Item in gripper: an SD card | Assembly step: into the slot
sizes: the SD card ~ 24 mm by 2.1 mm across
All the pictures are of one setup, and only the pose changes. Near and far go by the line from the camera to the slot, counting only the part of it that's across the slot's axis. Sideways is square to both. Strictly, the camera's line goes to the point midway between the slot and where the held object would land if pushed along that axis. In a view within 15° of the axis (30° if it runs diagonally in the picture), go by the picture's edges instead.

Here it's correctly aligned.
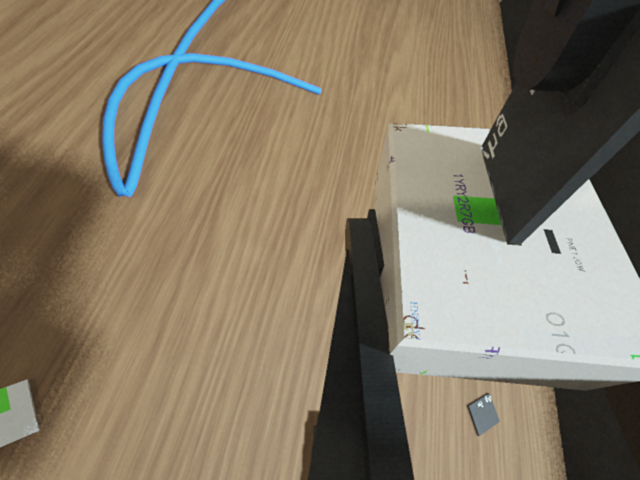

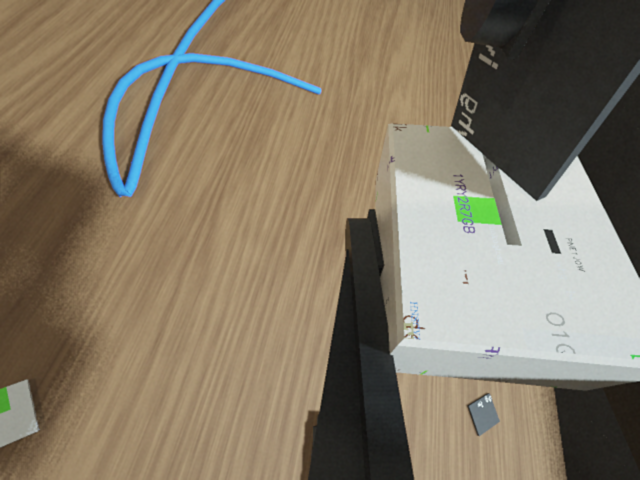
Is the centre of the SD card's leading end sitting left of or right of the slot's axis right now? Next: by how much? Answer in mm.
Left, 4 mm
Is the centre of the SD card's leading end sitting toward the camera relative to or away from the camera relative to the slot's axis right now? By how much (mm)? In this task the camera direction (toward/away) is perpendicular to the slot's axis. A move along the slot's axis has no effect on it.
Away, 6 mm
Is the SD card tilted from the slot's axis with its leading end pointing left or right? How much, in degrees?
Right, 5°
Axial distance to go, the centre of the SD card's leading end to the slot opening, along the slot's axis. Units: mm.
1 mm

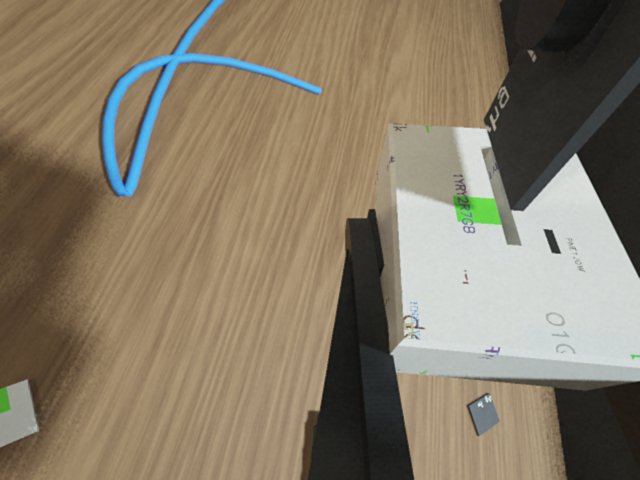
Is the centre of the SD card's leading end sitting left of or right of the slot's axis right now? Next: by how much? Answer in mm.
Left, 3 mm
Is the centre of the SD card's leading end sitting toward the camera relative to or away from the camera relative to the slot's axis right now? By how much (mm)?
Away, 4 mm
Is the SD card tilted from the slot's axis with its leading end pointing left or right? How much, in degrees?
0°
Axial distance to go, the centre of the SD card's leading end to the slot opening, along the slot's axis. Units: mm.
3 mm

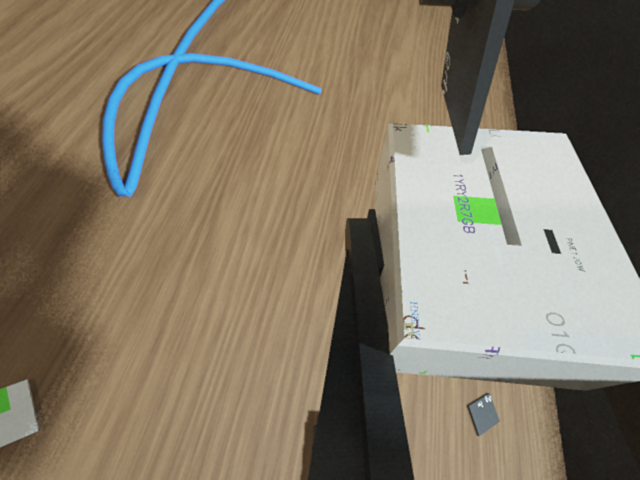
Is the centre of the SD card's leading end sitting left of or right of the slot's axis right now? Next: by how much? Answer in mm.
Left, 14 mm
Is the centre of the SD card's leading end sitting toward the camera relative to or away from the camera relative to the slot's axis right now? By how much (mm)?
Away, 12 mm
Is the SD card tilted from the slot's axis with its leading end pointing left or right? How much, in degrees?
Right, 10°
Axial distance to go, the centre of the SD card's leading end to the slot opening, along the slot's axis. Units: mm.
3 mm

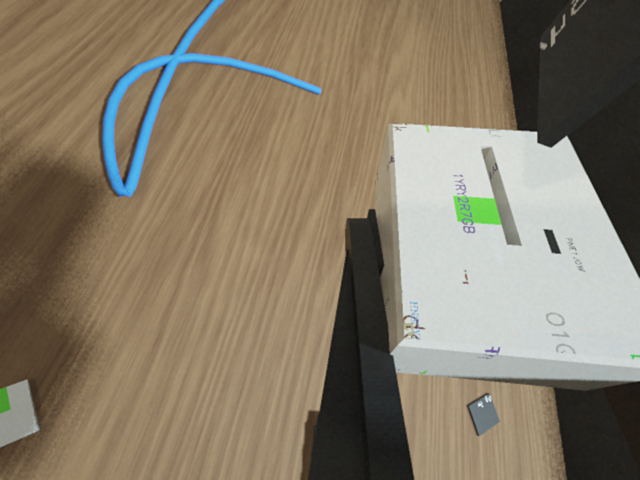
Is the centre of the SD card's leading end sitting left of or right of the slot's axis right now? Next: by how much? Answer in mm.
Left, 3 mm
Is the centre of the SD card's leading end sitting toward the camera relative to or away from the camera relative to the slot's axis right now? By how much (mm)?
Away, 4 mm
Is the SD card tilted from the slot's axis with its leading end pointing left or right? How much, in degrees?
Left, 13°
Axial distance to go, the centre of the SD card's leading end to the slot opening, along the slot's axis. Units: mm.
17 mm

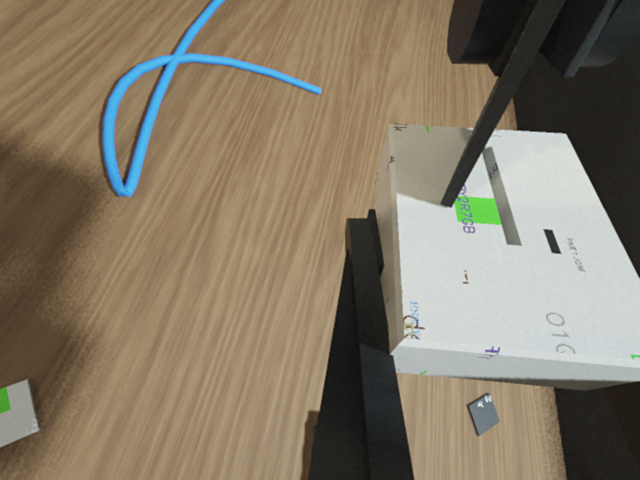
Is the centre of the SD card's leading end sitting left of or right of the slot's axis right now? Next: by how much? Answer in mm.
Left, 8 mm
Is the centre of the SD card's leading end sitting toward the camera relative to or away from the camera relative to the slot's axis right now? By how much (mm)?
Away, 2 mm
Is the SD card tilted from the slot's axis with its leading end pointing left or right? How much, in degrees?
Right, 1°
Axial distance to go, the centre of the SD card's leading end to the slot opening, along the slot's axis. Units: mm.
0 mm

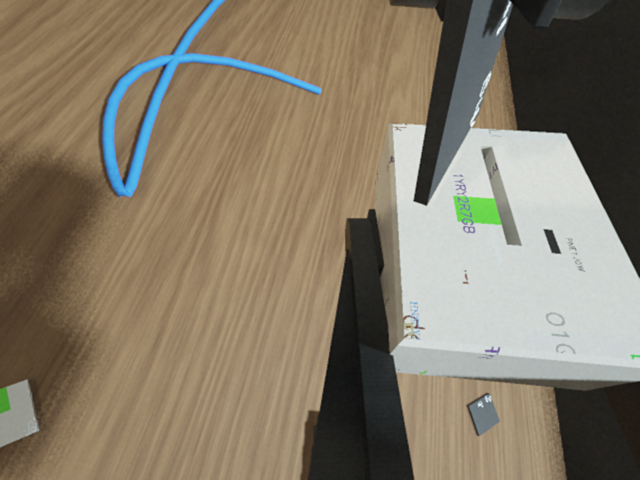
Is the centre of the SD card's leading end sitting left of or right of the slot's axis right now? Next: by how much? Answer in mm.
Left, 10 mm
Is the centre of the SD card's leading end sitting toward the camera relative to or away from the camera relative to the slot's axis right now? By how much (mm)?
Toward, 8 mm
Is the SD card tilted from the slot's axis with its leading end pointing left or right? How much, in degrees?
Right, 8°
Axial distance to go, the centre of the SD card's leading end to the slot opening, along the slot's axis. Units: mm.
9 mm

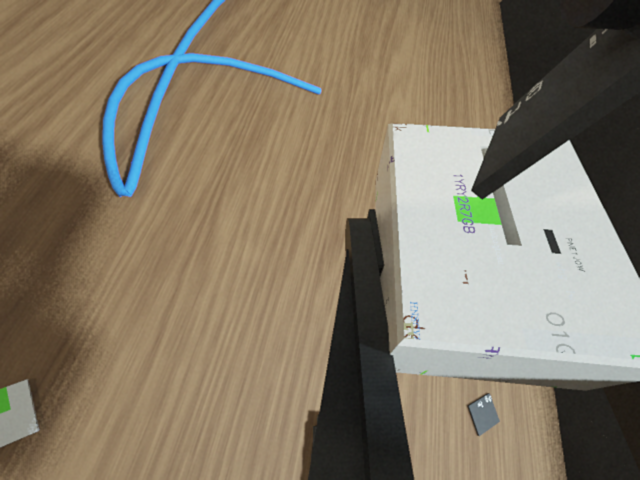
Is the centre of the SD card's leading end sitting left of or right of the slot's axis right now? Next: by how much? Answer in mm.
Left, 4 mm
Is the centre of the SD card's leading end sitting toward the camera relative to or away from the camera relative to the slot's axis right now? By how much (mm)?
Toward, 5 mm
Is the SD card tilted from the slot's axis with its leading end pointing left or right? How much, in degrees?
Left, 19°
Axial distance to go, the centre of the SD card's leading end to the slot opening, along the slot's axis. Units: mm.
10 mm
